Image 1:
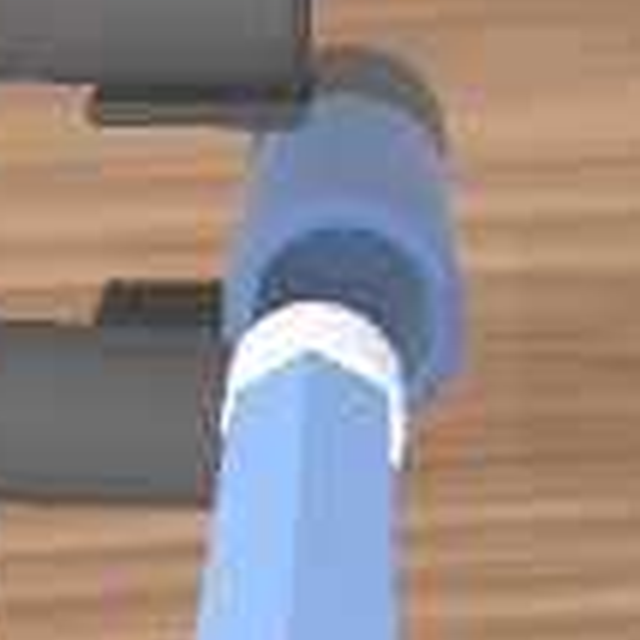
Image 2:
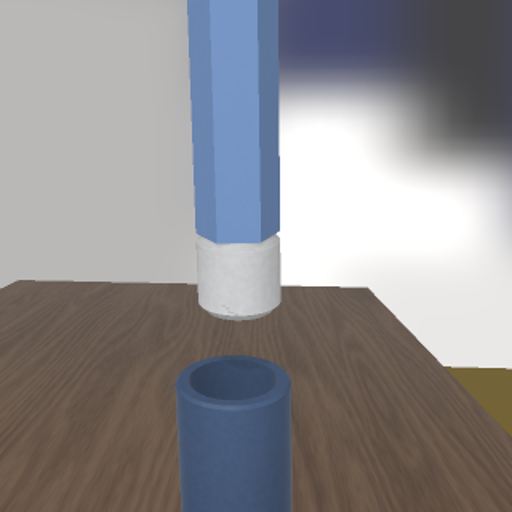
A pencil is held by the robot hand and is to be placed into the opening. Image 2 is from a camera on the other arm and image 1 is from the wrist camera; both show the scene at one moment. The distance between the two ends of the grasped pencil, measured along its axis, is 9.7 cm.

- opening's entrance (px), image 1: [342, 315]
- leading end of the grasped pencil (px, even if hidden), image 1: [316, 383]
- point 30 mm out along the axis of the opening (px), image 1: [337, 475]
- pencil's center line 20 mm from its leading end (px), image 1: [308, 497]
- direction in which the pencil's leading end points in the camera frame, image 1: [0.11, -0.11, 0.99]
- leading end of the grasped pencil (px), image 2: [239, 307]
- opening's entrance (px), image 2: [232, 378]
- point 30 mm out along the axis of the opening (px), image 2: [226, 149]
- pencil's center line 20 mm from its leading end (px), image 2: [235, 148]
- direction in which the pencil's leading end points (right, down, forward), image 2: [0.04, 0.96, 0.28]
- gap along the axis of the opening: 10.5 mm
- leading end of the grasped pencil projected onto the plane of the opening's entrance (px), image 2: [241, 384]
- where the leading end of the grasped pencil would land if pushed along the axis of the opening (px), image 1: [319, 332]
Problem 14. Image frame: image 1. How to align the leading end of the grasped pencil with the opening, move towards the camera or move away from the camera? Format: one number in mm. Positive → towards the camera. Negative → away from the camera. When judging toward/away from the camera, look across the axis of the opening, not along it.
+1.2
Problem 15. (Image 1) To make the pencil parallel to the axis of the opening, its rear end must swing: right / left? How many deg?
0°
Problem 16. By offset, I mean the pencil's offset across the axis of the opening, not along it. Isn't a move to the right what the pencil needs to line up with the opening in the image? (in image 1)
Yes
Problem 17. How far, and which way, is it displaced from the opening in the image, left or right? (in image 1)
1.4 mm left
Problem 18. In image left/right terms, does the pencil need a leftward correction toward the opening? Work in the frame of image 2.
Yes
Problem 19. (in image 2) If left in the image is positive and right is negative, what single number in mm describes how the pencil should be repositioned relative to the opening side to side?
+1.1 mm
